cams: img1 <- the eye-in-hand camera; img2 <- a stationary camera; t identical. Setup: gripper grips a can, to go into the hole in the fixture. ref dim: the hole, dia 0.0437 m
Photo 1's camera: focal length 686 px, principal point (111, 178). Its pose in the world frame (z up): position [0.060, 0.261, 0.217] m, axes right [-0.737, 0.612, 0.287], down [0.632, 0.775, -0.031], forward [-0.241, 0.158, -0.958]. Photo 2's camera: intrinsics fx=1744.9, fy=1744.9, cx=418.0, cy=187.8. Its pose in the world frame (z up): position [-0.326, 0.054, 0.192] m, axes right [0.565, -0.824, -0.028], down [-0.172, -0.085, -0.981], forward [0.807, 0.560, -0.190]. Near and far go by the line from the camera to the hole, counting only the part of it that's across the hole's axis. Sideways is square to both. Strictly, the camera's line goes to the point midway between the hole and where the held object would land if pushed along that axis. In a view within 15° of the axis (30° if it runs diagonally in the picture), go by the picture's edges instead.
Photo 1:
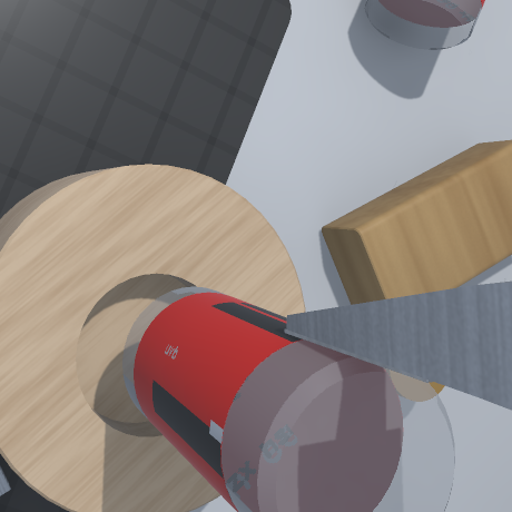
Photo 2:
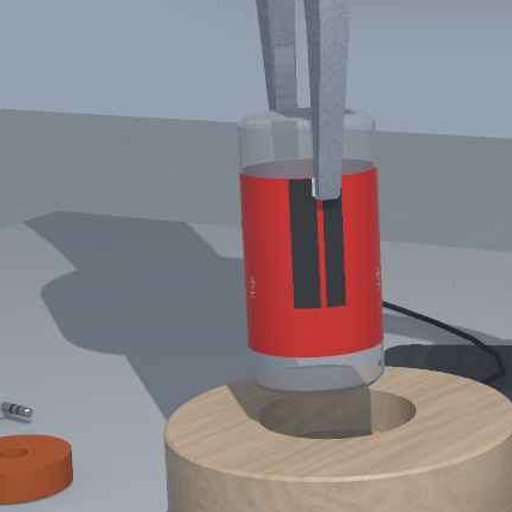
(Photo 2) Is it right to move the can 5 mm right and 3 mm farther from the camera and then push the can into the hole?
No. Tilt the can's tail end 2° closer to the camera, pivoting on its leading end. Then make that move, and guide it straight in.
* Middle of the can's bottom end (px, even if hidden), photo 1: (187, 356)
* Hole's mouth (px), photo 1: (154, 354)
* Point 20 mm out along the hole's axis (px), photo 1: (183, 372)
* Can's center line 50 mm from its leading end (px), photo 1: (291, 425)
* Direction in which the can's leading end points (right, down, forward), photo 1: [-0.28, -0.01, 0.96]
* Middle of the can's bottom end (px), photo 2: (317, 379)
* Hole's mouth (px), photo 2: (336, 412)
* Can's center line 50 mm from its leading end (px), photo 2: (309, 197)
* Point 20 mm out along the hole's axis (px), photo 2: (334, 342)
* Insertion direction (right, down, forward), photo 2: [0.03, 0.98, 0.19]
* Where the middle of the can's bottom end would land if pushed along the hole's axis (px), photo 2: (319, 416)
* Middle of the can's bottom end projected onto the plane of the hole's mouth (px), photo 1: (172, 348)
